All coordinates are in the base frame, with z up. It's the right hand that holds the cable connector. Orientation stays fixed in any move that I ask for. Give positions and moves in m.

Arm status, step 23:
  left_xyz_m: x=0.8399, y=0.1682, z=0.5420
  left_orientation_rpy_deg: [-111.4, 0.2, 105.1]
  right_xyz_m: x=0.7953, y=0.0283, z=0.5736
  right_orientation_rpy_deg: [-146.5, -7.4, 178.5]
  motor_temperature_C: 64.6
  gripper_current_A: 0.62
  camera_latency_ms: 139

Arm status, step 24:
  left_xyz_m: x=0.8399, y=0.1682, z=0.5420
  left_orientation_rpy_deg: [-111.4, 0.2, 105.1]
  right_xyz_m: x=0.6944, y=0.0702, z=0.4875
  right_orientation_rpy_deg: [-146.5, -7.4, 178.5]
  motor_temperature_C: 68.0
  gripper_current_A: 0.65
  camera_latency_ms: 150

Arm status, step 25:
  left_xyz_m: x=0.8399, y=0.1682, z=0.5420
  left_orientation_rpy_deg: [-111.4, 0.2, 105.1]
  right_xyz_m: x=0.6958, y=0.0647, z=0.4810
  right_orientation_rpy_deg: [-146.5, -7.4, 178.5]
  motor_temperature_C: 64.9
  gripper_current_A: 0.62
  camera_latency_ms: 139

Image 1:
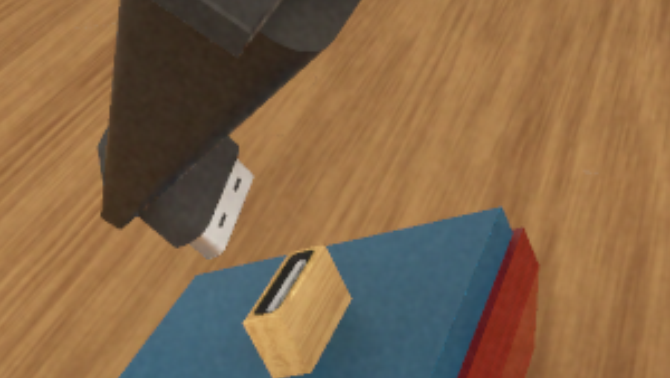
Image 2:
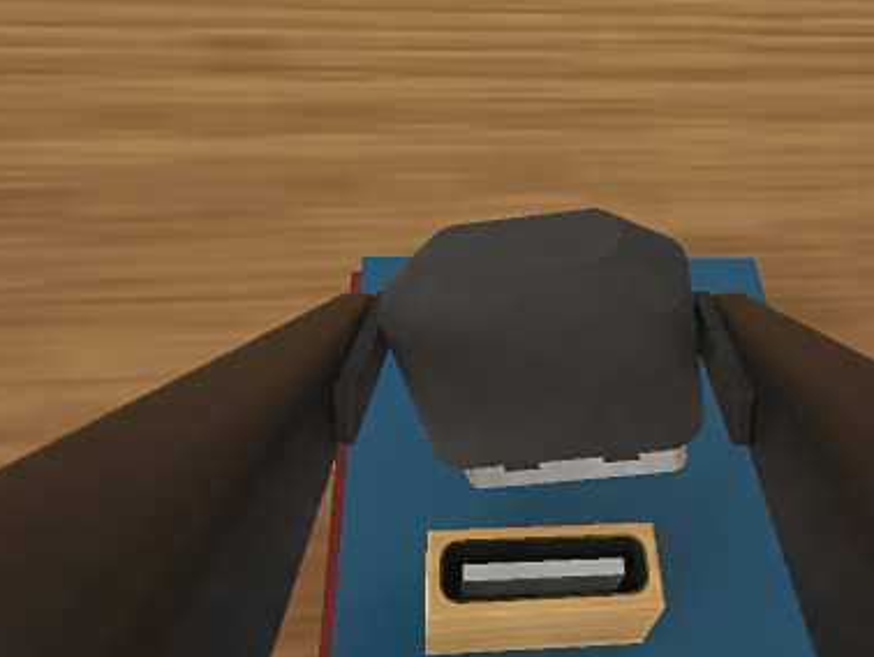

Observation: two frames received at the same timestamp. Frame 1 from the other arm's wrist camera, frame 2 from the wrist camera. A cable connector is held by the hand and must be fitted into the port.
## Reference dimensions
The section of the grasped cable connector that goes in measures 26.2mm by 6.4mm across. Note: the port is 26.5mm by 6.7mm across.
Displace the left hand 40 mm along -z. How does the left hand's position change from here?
x=0.0000, y=0.0000, z=-0.0400
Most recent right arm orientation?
[-146.5, -7.4, 178.5]
